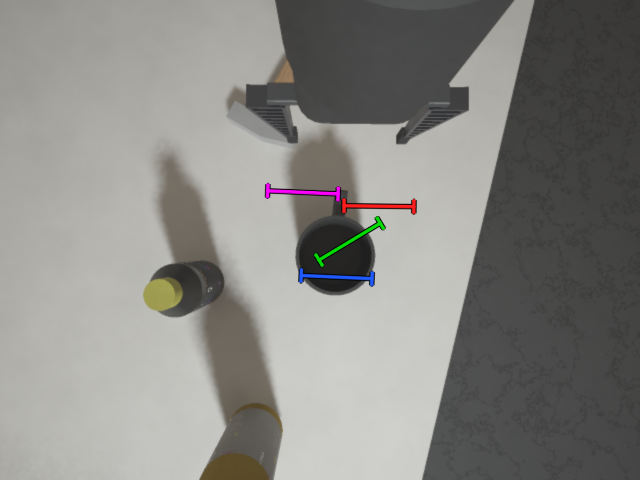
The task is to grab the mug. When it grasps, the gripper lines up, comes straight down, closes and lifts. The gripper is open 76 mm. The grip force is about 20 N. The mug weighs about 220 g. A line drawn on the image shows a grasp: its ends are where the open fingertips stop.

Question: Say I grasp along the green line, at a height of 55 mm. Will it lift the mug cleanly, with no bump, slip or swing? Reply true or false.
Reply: true

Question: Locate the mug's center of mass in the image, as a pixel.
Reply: (334, 249)
